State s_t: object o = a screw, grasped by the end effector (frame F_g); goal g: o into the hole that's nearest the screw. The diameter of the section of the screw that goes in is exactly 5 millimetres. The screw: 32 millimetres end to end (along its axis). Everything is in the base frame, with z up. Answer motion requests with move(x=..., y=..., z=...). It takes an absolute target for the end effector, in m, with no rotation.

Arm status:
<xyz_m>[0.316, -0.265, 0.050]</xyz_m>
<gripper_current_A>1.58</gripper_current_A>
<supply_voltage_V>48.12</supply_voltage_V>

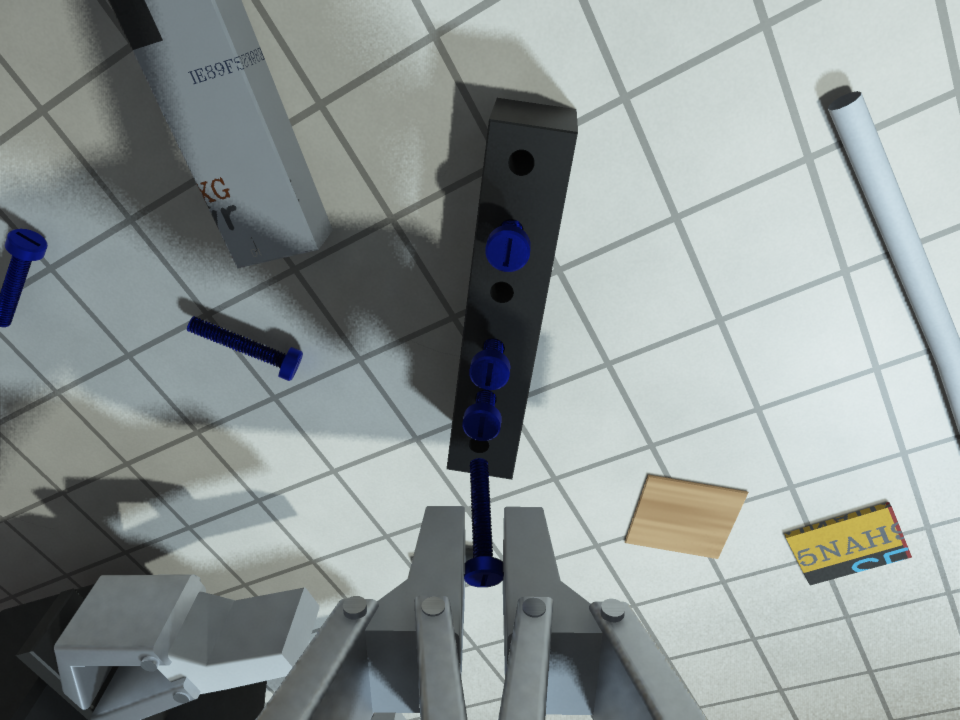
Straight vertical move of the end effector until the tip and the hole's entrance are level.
move(x=0.316, y=-0.265, z=0.042)

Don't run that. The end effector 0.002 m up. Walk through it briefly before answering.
Now at [0.316, -0.265, 0.050]
Move by [0.000, 0.000, 0.002]
x: 0.316 + 0.000 = 0.316
y: -0.265 + 0.000 = -0.265
z: 0.050 + 0.002 = 0.052
Answer: move(x=0.316, y=-0.265, z=0.052)

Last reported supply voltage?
48.12 V
